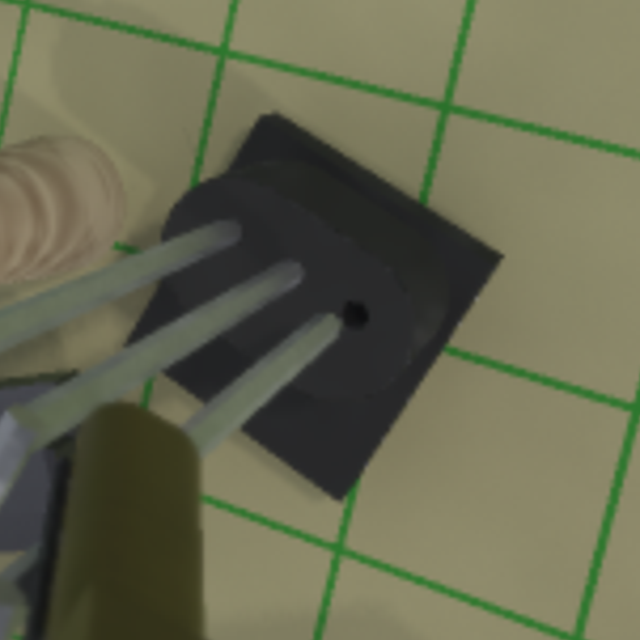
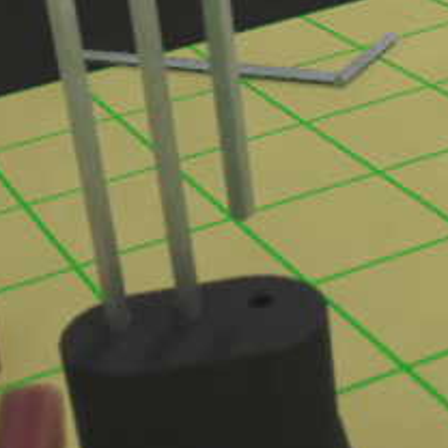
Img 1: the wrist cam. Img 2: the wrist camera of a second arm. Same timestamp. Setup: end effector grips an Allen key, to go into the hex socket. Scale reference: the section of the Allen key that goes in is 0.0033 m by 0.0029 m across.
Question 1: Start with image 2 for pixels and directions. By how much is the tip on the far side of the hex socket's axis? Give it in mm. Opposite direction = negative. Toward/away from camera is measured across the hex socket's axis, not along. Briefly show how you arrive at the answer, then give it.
Image 2: tip at (242, 215), hex socket at (261, 300)
Image 1: tip at (327, 325), hex socket at (354, 315)
Let g be the gap along the axis, d the offset away from image 2's camera, and s the offset to the right in image 2
s ≈ -0.9 mm
In image 2 it looks 10.8 mm out along the axis: 0.87 g + 0.5 d = 10.8
In image 1 it looks 3.1 mm out along the axis: 0.28 g - 0.94 d - 0.21 s = 3.1
Solving: g = 12.1 mm, d = 0.5 mm
=> +0.5
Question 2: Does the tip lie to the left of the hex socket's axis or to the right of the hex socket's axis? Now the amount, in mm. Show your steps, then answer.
Tip at (242, 215), hex socket at (261, 300)
Gap along the axis ≈ 12.1 mm
Pushed straight in, it lands at (253, 299)
Its miss has a component of 7.4 px left
Scale that way ≈ 7.85 px/mm
Offset = 7.4 / 7.85 = 0.9 mm
=> 0.9 mm left
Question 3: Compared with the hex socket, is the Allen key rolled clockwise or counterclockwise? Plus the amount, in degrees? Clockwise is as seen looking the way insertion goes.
Can't tell exactly from this view: probably between 5° counterclockwise and 42° counterclockwise. I'd look again from closer, or from another side.
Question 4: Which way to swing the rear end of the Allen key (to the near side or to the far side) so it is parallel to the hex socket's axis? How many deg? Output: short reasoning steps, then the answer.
Tip at (242, 215)
20 mm back along its center line: (223, 65)
If it were straight, that would be at (222, 63)
The difference has a component of 2.2 px to the near side
At about 2.98 px/mm, that's 2.2 / 2.98 = 0.7 mm
Its rear end leans asin(0.7 / 20) = 2° that way, so its tip points to the far side
=> 2° to the far side
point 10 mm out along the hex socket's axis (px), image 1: (335, 330)
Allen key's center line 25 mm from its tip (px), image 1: (263, 380)
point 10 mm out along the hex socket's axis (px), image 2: (252, 231)
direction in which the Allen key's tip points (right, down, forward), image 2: [0.11, 0.85, 0.51]
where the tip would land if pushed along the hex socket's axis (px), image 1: (350, 306)
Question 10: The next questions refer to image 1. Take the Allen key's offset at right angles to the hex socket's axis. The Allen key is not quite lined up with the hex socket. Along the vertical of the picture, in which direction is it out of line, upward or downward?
Upward
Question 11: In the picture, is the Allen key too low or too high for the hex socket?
It's too high in the picture.
